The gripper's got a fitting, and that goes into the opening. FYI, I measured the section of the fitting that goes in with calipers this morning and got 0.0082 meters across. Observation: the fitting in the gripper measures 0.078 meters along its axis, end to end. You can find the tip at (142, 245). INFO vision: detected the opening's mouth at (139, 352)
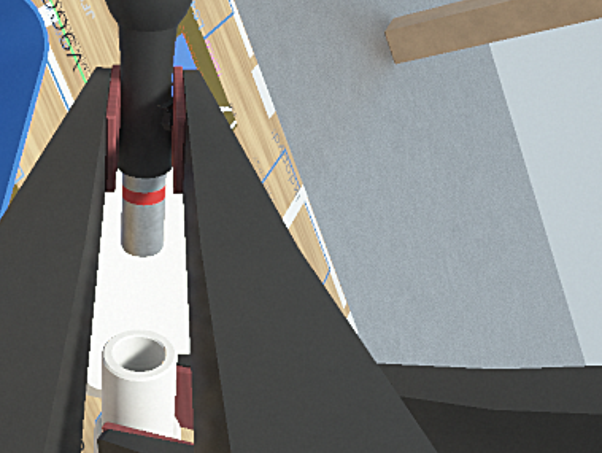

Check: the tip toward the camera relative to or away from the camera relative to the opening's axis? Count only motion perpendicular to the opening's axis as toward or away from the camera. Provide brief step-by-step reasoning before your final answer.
Tip at (142, 245), opening at (139, 352)
Gap along the axis ≈ 13.8 mm
Pushed straight in, it lands at (140, 304)
Its miss has a component of 47.9 px away from the camera
Scale that way ≈ 3.46 px/mm
Offset = 47.9 / 3.46 = 13.8 mm
Answer: Away
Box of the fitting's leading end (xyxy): [121, 234, 162, 257]
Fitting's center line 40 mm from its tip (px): (147, 47)
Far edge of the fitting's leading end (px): (142, 234)
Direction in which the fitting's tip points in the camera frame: [-0.02, 0.91, 0.40]
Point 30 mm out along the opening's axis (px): (142, 210)
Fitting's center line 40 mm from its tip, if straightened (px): (147, 47)
